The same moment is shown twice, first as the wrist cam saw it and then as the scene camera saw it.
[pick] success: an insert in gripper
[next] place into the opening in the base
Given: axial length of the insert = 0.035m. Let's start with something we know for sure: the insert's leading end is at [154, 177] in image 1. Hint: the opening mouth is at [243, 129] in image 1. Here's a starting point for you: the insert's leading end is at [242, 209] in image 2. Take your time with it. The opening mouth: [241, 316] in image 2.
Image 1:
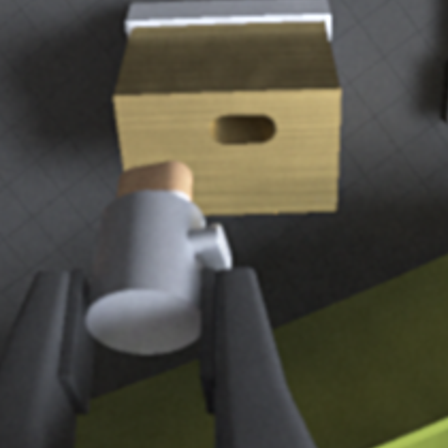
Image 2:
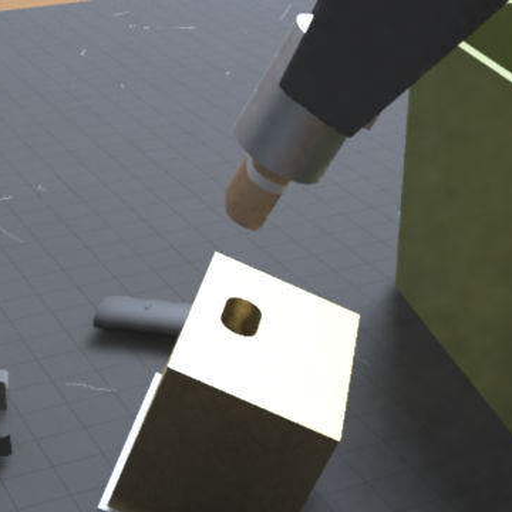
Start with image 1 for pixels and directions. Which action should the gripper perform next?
Swing the insert's back end 7° toward the camera, pivoting on its leading end. Roll it 11° clockwise, as seen from its back end. Shift the insert 17.9 mm right and 7.2 mm away from the camera. Then guide it straight in.
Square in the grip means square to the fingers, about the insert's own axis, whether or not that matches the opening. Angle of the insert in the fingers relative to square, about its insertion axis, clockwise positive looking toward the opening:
-10°
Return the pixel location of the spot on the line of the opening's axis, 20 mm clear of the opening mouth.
[243, 181]
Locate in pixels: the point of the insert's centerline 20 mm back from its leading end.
[149, 255]
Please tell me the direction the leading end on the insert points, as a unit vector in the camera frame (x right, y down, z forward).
[-0.04, -0.64, 0.76]
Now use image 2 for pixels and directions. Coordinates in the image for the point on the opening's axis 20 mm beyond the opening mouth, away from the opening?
[279, 236]
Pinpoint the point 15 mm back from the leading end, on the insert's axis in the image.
[283, 141]
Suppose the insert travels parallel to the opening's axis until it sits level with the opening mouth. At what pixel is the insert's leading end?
[185, 337]
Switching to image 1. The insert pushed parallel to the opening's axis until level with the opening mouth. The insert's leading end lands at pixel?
[166, 98]
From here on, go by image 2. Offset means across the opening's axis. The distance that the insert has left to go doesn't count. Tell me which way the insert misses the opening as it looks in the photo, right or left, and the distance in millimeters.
Left, 8.5 millimeters
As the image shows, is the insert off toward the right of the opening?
No
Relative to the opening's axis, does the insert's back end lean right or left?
Right
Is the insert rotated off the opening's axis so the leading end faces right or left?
Left
